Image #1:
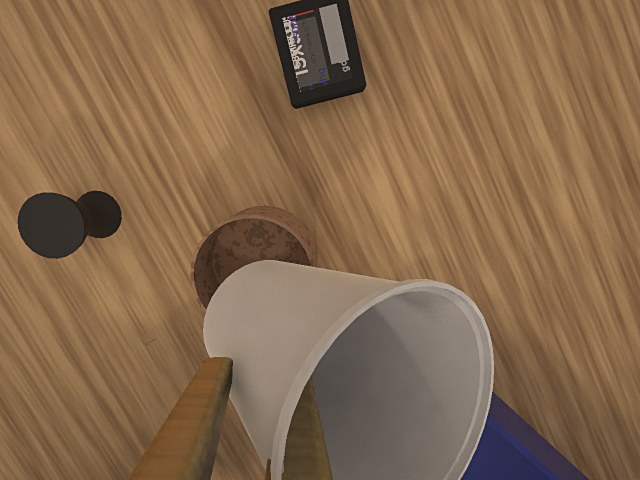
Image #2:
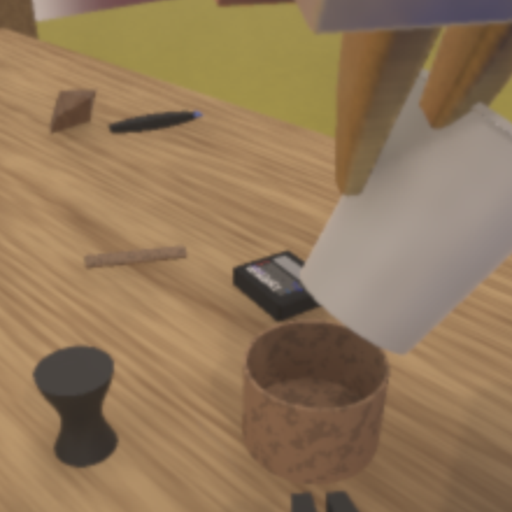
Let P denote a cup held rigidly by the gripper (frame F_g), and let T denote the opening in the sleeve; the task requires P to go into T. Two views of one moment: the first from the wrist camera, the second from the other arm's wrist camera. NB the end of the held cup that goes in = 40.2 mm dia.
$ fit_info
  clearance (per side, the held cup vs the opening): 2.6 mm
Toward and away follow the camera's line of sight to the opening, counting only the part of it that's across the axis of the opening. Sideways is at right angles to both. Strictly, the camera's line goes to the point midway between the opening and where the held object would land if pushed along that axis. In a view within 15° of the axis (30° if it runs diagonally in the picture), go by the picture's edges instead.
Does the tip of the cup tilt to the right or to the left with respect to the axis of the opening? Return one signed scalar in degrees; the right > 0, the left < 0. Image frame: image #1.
-30
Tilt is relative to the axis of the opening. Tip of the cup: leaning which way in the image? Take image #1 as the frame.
Left
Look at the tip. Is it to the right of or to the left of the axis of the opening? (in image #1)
Right
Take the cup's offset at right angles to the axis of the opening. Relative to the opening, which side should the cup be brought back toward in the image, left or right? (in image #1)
Left
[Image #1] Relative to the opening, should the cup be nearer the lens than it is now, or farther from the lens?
Nearer
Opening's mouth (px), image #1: (252, 277)
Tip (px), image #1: (263, 319)
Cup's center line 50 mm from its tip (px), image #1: (358, 388)
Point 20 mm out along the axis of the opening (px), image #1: (242, 293)
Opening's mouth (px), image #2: (316, 361)
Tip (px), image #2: (354, 311)
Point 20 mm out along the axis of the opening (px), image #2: (320, 311)
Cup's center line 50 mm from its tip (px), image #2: (460, 172)
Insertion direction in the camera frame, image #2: [-0.01, 0.83, 0.56]
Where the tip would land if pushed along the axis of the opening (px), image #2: (347, 371)
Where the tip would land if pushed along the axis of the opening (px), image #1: (272, 297)
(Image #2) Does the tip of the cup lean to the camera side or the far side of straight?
It leans to the camera side, by 18°.
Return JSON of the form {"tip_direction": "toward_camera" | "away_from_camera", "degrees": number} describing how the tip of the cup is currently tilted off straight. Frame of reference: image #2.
{"tip_direction": "toward_camera", "degrees": 18}
